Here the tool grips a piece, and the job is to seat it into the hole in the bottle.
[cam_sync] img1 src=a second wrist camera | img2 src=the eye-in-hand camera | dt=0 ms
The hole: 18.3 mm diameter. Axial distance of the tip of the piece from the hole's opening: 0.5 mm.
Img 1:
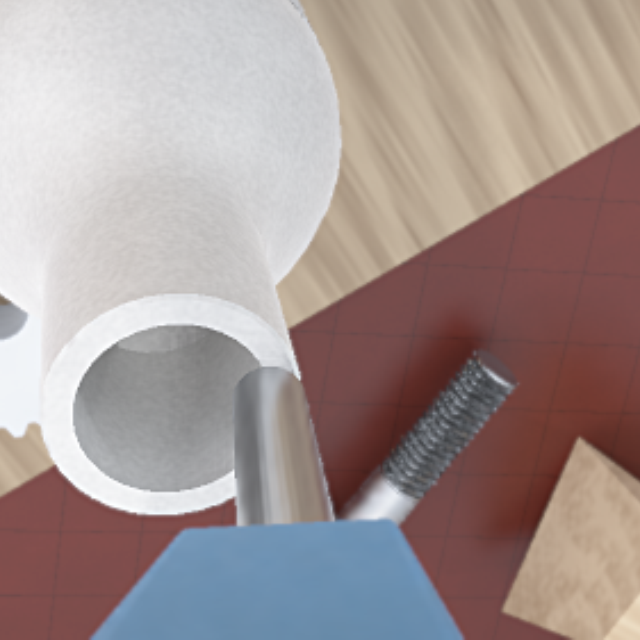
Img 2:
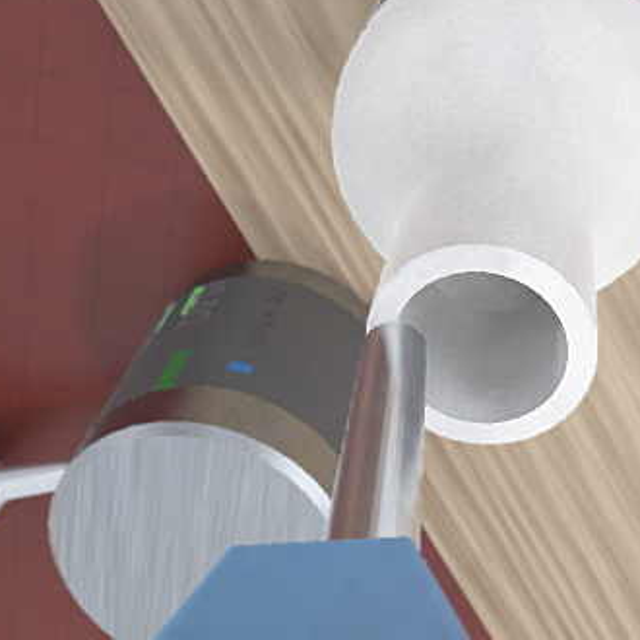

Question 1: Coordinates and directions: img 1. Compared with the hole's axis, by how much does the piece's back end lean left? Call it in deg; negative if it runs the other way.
3

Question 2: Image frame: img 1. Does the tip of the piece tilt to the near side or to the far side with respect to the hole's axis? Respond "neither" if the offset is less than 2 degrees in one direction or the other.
Far side

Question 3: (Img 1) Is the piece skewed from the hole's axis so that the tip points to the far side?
Yes

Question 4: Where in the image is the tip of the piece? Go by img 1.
(268, 399)

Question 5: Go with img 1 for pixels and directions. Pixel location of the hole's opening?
(173, 410)

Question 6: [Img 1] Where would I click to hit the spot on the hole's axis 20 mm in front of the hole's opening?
(192, 555)

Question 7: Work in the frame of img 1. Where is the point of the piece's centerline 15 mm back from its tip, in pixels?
(281, 491)

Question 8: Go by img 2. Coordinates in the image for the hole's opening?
(479, 349)

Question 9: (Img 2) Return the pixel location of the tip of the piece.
(395, 348)

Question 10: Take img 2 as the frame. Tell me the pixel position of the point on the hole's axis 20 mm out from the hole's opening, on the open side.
(463, 465)

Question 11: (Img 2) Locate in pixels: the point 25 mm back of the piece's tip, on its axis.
(374, 517)

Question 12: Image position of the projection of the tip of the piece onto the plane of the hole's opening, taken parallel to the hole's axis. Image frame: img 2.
(395, 346)

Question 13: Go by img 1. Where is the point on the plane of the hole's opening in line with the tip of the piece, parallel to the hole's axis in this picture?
(268, 396)
